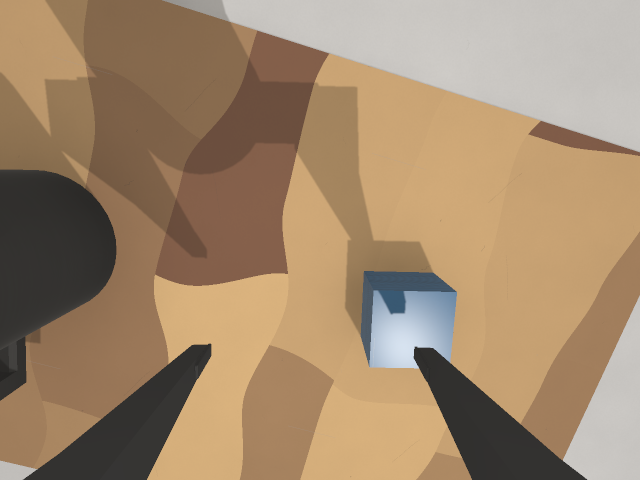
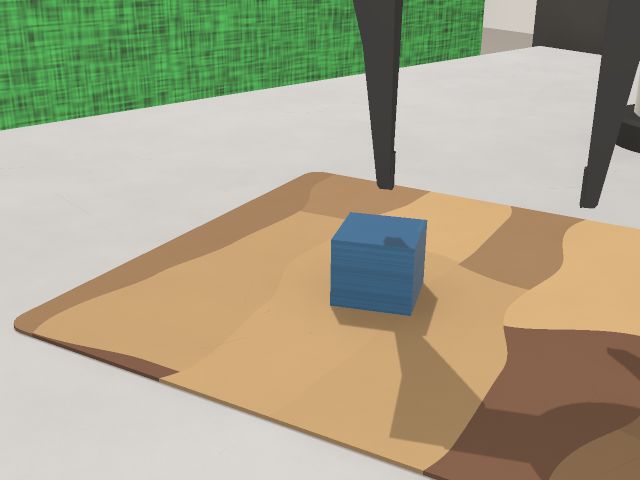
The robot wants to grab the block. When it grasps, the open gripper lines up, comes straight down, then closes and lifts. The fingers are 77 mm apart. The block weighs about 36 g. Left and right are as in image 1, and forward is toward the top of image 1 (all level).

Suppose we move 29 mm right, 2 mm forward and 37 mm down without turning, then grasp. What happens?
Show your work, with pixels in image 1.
Open fingertips: [293, 308] and [452, 310]
Their height above the table: 13 mm
Way in: clear.
The fingers overlap it by 18 mm from their tips.
Width at the pads: 35 mm
Once gripped, the pads press on it head-on.
Weight: about 36 g
Center of mass: [403, 316], 3 mm horizontally from the middle of where it's gripped
The pads can hold that.
Answer: It's held firmly, and lifts cleanly.
